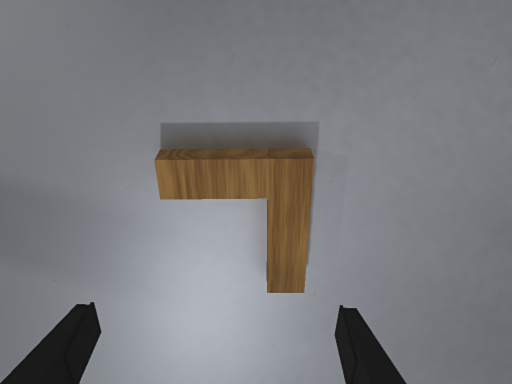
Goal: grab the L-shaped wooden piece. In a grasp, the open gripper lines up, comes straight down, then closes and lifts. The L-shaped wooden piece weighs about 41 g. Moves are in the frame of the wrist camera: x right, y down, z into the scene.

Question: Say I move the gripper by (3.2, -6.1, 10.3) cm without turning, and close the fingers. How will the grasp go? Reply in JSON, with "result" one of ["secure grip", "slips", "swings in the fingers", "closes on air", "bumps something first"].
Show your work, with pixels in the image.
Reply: Open fingertips: (225, 155) and (352, 158)
Their height above the table: 0.7 cm
Way in: a finger hits the L-shaped wooden piece at (223, 171).
Answer: {"result": "bumps something first"}

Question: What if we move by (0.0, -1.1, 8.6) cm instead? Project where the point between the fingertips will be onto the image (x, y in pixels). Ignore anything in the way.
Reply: (234, 244)

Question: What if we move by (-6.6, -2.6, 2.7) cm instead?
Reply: (54, 228)

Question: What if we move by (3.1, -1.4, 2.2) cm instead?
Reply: (306, 261)

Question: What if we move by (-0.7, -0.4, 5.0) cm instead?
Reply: (212, 271)
